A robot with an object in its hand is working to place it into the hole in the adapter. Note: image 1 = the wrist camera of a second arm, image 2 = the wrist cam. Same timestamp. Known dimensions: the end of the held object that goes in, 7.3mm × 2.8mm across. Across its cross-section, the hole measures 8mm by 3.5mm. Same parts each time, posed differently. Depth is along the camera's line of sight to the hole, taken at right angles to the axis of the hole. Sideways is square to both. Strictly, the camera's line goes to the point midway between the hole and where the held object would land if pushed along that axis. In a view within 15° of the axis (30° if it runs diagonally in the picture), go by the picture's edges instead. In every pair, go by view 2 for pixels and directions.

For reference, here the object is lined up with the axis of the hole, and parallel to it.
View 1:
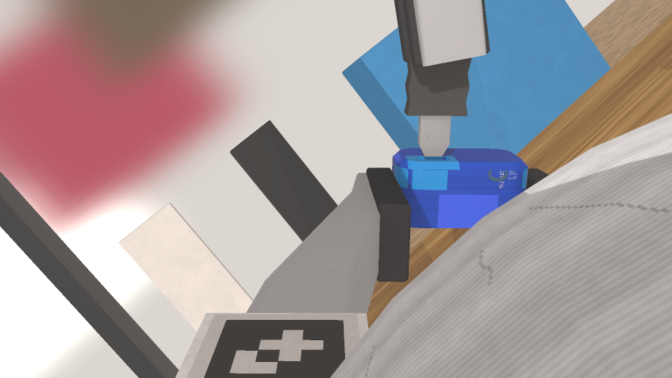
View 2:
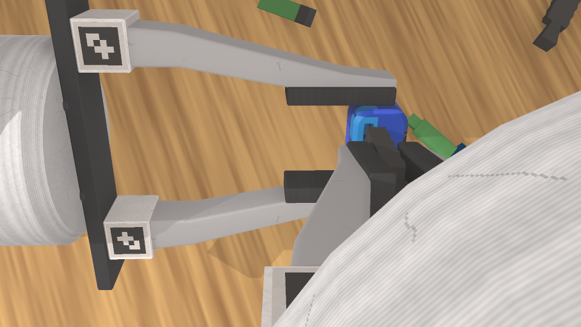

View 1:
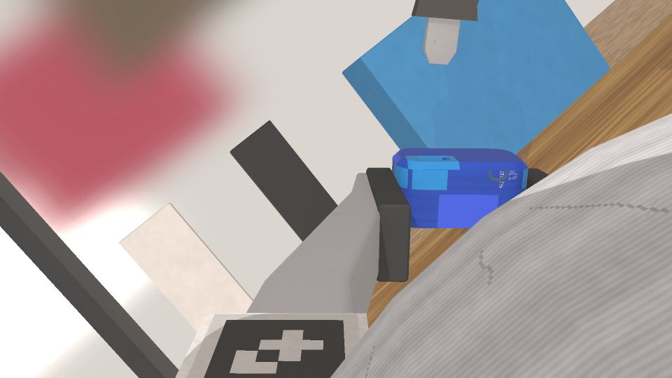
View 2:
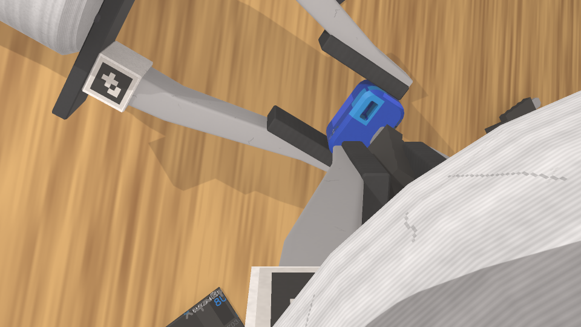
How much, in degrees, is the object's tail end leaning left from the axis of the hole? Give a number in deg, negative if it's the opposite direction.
5
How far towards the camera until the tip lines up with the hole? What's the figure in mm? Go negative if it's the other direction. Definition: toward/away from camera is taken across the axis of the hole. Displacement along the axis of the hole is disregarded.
0
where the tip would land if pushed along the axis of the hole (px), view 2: [369, 111]
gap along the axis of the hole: 22 mm

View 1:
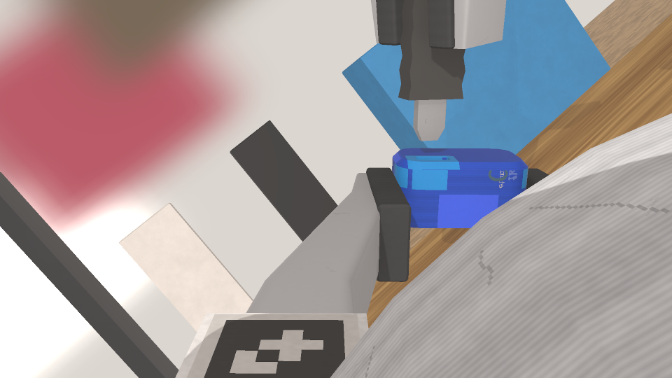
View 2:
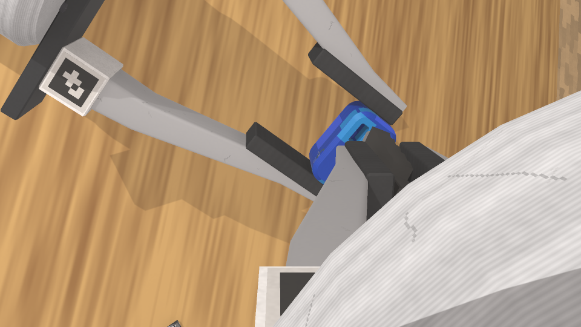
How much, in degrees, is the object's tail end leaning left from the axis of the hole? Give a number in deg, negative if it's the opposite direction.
0
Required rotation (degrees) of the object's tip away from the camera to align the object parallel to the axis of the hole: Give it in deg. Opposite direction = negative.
0
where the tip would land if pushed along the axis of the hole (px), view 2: [363, 134]
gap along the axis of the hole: 4 mm
